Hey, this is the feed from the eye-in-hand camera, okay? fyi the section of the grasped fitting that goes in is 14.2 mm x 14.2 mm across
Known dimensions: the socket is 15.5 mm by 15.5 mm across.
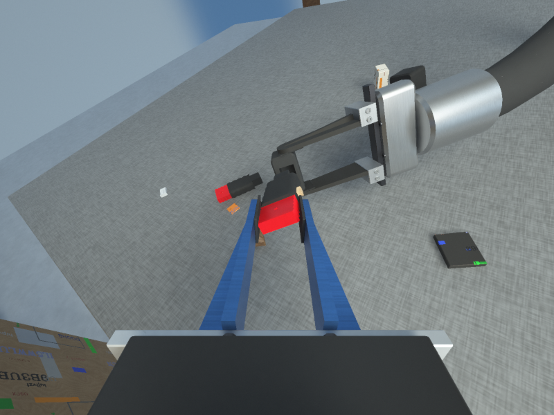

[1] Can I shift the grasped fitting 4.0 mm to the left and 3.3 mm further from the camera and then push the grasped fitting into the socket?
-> No. That move goes the wrong way. Swing the grasped fitting's tail end 3.5° to the right and 2.3° further from the camera, pivoting on its tip. Turn it 6.6° clockwise, as seen from its tail end. Move the grasped fitting 4.0 mm to the right and 3.3 mm further from the camera. Then guide it straight in.
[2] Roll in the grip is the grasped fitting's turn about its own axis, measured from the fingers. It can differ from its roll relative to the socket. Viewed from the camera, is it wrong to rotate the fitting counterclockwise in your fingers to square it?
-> Yes
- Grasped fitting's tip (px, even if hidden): [284, 178]
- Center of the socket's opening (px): [288, 173]
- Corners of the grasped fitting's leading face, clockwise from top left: [275, 175], [288, 169], [293, 182], [281, 187]
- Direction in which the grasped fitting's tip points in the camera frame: [0.08, -0.47, 0.88]
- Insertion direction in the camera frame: [0.02, -0.51, 0.86]
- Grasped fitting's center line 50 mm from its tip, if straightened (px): [284, 205]
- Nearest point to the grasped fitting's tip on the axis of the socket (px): [288, 181]
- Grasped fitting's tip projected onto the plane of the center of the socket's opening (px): [284, 170]
